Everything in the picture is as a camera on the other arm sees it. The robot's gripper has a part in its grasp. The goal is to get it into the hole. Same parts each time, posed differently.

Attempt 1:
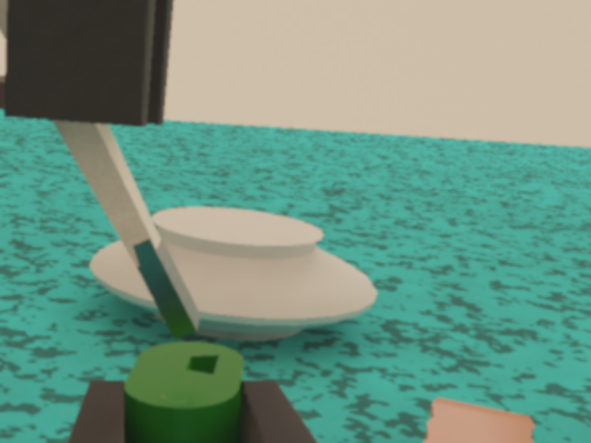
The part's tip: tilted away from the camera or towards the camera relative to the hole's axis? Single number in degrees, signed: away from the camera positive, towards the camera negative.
-3
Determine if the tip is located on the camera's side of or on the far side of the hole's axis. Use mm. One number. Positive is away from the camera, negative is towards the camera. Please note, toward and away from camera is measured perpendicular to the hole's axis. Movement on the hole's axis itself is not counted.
-2
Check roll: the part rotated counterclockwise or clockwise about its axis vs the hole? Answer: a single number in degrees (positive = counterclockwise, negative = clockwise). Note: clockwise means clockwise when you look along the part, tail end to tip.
2
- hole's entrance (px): (202, 363)
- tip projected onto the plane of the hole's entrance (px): (187, 368)

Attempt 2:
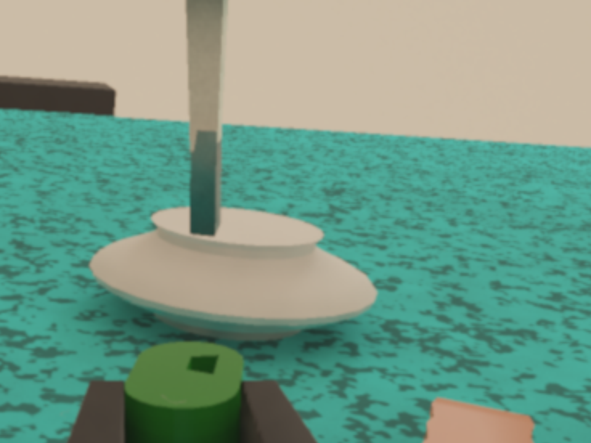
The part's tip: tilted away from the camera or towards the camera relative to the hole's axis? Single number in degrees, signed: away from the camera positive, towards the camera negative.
0
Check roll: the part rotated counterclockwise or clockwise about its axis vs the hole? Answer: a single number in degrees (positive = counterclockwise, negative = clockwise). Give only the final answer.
0
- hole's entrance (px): (202, 363)
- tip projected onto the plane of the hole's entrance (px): (203, 363)

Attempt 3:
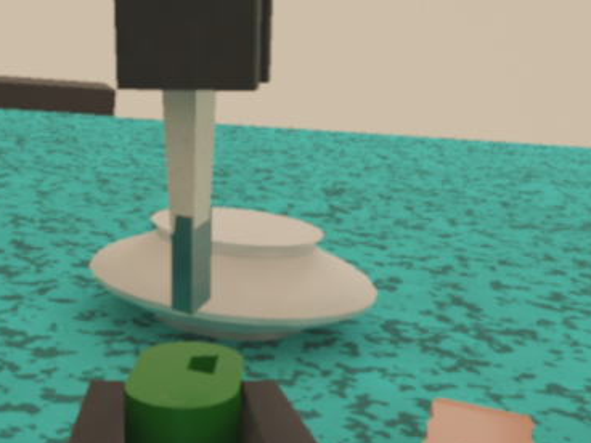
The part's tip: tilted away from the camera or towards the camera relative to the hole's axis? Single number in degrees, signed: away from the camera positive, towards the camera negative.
4
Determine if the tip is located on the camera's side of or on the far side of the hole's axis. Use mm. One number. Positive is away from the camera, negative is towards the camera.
3
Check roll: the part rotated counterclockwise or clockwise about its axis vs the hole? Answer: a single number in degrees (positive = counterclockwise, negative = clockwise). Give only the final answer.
-16
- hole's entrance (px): (202, 363)
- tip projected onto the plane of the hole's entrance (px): (189, 356)

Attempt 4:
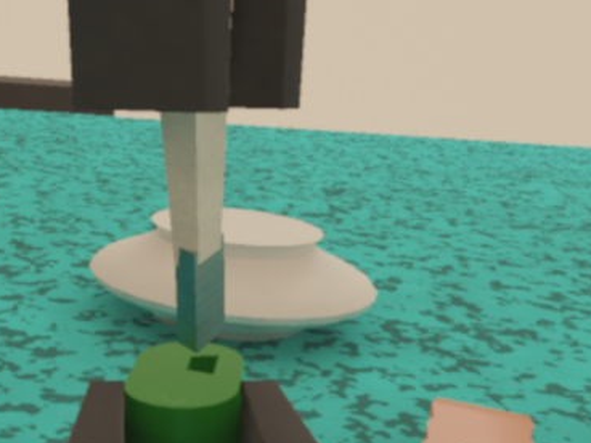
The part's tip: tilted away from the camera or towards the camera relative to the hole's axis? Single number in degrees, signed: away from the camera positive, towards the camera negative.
11
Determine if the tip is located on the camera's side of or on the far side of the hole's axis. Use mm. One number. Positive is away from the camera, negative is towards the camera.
-8
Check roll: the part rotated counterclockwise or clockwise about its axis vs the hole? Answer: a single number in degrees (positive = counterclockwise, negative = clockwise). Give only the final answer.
-24
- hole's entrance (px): (202, 363)
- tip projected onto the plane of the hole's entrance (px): (199, 385)

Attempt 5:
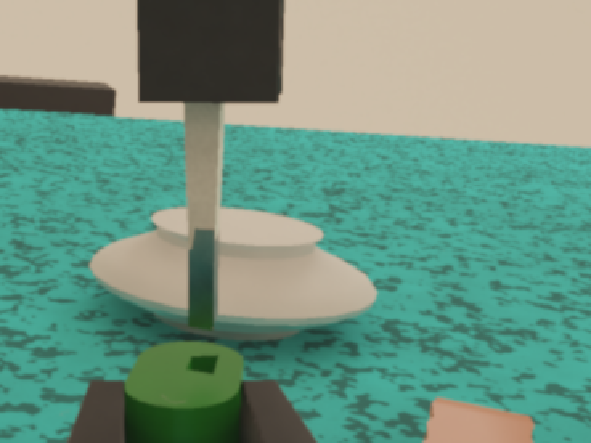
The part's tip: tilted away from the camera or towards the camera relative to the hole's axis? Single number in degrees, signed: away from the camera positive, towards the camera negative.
0
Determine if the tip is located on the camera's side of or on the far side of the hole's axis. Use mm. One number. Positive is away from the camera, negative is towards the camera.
0
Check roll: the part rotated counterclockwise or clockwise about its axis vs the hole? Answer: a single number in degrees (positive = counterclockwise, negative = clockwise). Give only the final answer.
0
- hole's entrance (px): (202, 363)
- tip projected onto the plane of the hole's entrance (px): (202, 363)

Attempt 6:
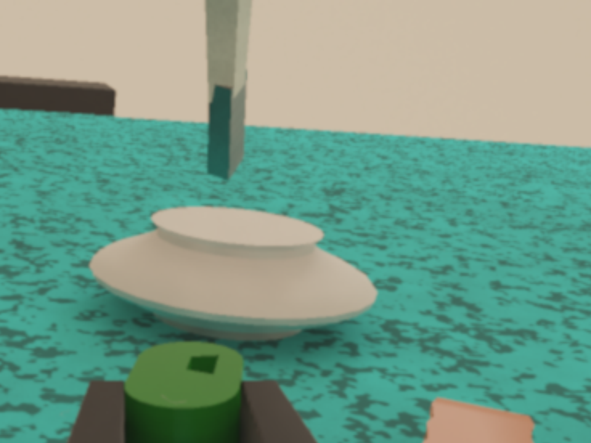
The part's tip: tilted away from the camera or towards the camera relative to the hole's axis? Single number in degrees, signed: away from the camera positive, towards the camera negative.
20
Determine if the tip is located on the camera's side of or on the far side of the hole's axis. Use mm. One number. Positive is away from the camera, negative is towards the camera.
10
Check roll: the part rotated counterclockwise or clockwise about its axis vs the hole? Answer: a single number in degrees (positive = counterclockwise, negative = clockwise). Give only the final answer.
-12
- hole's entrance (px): (202, 363)
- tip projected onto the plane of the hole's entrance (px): (221, 341)

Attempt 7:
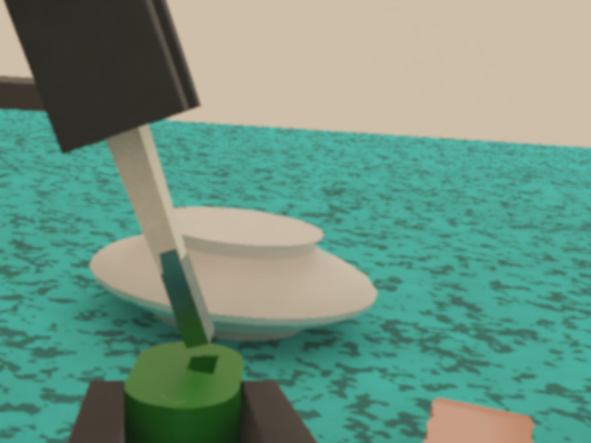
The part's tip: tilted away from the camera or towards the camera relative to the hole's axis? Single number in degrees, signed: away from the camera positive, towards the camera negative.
-6
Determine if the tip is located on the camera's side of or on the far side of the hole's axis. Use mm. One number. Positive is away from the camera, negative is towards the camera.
2
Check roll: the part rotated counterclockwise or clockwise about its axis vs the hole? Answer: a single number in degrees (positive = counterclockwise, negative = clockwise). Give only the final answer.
0
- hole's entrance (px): (202, 363)
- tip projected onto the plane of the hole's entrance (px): (200, 359)

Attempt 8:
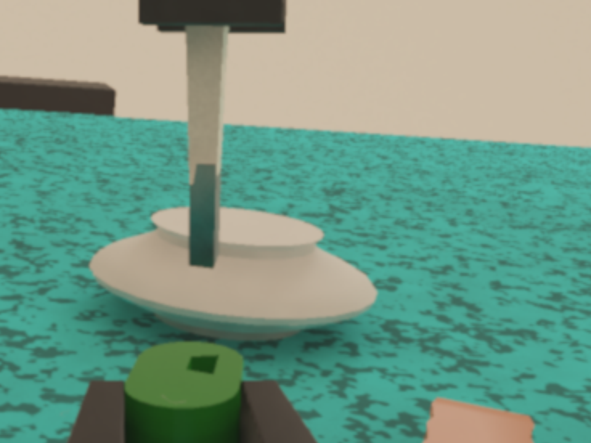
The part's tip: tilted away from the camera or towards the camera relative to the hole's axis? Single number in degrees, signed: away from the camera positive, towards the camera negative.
0
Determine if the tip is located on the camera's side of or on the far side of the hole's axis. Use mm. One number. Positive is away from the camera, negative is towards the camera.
0
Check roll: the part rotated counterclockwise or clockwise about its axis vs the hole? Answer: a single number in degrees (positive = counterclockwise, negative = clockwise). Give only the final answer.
0
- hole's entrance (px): (202, 363)
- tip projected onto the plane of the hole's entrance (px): (202, 363)
